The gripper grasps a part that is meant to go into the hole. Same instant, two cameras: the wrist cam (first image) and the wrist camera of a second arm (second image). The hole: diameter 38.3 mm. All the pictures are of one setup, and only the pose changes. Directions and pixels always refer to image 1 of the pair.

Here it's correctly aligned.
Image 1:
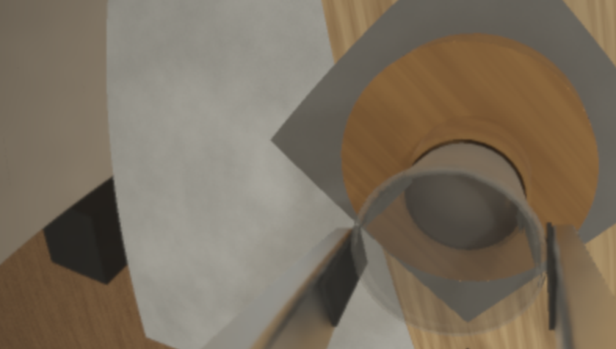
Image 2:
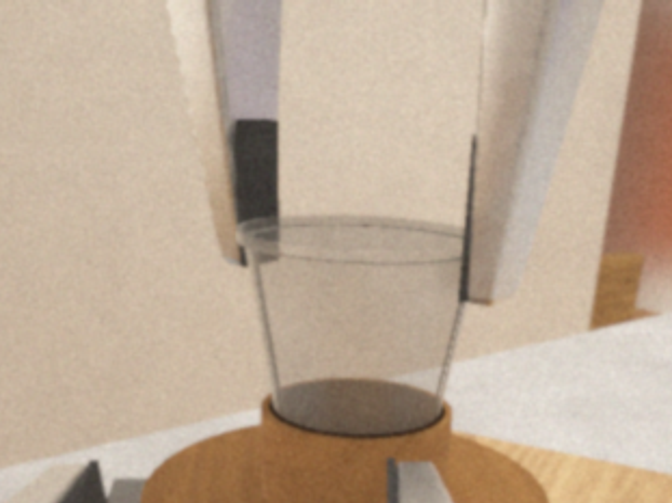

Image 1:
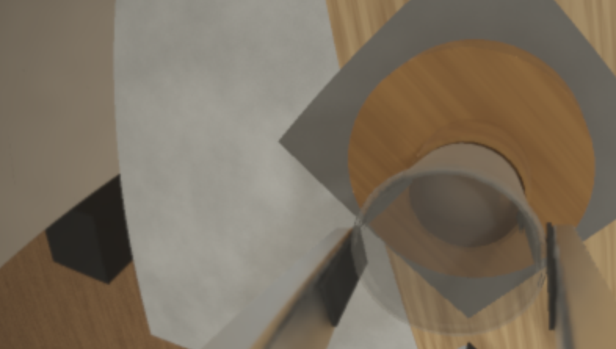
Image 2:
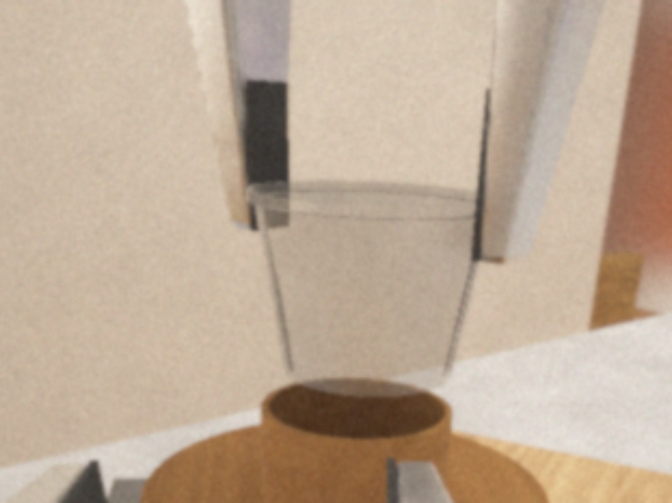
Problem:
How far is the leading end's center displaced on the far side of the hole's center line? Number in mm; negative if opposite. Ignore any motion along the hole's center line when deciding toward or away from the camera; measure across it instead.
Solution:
-3.0
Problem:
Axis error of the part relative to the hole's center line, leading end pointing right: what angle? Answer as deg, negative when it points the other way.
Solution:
0
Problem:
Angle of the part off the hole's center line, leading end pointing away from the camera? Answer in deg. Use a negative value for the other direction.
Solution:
0
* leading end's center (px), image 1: (464, 198)
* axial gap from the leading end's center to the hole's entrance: 7.5 mm

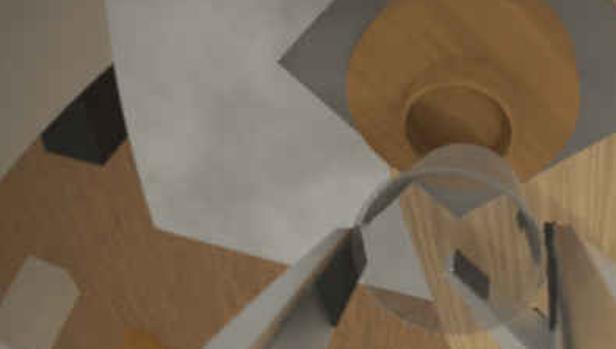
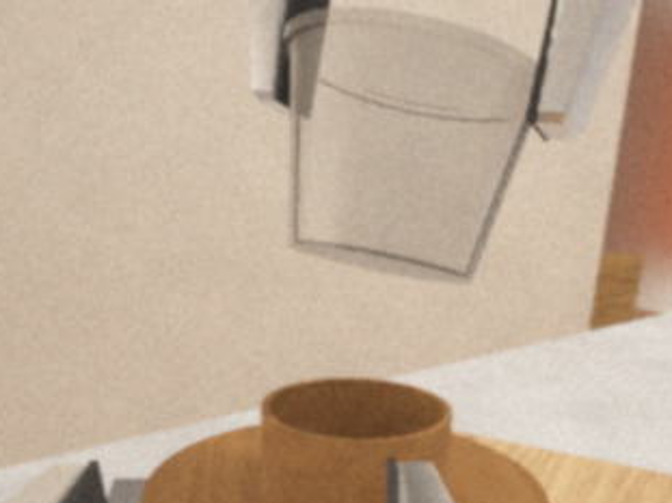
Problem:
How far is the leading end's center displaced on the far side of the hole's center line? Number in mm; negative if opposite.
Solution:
1.9
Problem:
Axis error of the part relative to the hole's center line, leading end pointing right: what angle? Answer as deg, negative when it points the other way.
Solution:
3
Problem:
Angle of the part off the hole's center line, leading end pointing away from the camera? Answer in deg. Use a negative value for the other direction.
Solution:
16
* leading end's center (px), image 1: (464, 198)
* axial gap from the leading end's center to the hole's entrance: 30.8 mm

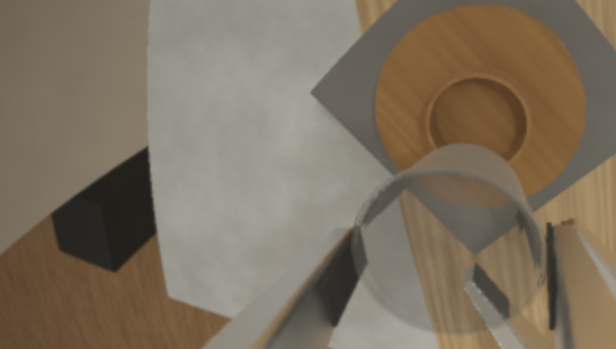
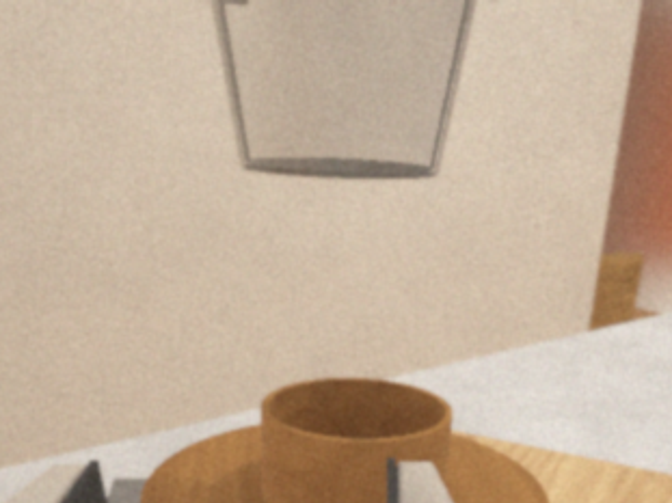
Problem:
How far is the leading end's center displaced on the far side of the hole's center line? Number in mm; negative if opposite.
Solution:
8.4
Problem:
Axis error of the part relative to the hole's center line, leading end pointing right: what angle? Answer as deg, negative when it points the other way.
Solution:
0
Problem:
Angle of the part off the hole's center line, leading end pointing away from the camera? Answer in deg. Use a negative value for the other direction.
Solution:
0
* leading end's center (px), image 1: (464, 198)
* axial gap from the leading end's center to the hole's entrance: 47.5 mm

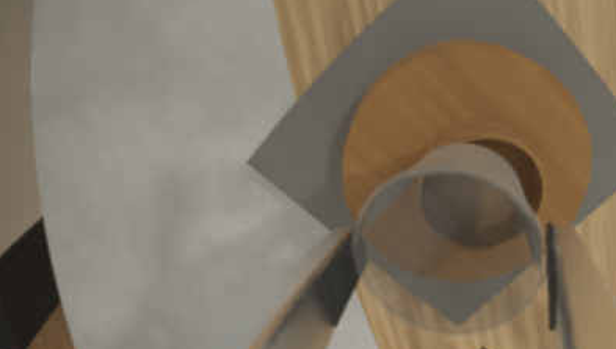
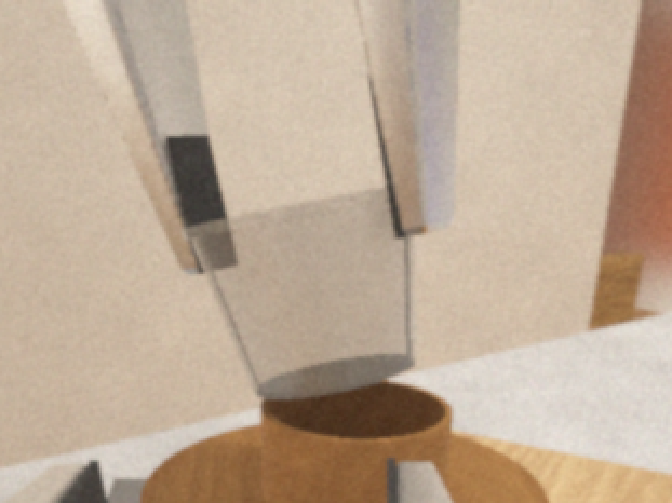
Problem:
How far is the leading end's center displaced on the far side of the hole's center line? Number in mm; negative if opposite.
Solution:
-3.9
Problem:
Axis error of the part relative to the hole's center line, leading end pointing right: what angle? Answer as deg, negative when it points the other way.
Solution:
14
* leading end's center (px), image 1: (464, 198)
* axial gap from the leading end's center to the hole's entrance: 4.6 mm
